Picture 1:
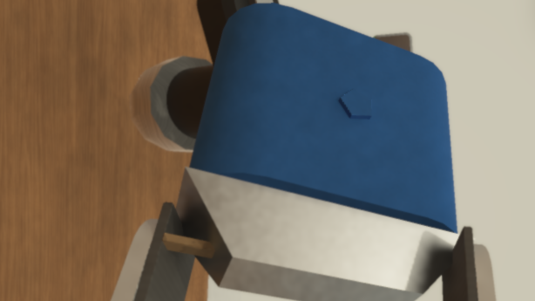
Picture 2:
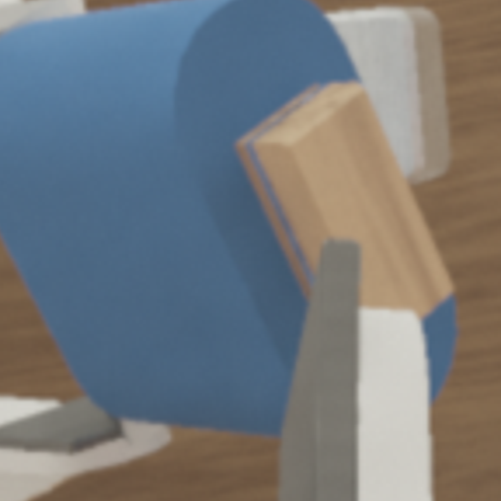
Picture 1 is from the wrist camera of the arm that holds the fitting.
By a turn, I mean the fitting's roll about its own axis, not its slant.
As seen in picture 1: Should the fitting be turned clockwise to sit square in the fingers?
No
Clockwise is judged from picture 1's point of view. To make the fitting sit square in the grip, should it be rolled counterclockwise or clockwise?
Counterclockwise
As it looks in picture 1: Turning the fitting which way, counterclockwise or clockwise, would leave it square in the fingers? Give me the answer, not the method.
Counterclockwise
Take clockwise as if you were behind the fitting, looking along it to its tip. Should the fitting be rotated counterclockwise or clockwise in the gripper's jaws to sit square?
Counterclockwise
